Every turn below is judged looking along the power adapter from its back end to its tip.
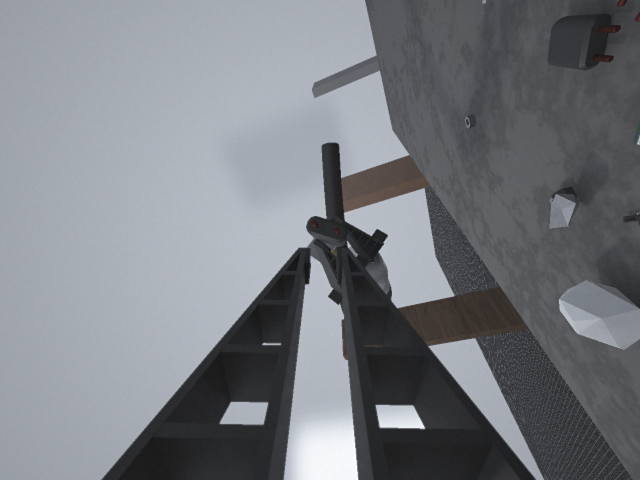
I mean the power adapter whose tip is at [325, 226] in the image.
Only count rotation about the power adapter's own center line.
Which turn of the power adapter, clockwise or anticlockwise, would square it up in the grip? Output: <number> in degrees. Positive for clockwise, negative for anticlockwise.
-18
